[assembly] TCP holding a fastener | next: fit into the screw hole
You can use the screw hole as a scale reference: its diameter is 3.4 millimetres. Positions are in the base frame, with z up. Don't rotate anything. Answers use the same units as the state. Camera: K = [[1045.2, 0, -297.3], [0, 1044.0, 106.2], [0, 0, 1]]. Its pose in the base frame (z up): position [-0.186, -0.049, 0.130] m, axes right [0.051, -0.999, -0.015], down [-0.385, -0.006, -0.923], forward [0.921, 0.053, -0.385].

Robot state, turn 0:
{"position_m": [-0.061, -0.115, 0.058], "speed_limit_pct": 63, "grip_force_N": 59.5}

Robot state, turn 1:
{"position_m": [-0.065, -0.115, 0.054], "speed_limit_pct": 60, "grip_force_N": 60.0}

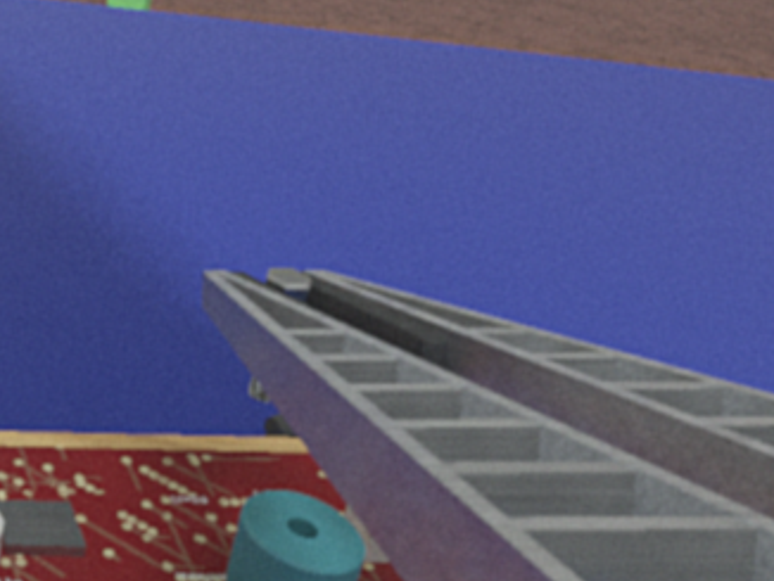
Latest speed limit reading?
60%
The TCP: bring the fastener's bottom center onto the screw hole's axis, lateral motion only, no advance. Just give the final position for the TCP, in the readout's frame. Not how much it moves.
[-0.078, -0.116, 0.054]
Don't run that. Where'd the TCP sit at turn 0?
[-0.061, -0.115, 0.058]
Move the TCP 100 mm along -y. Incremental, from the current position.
[0.000, -0.100, 0.000]
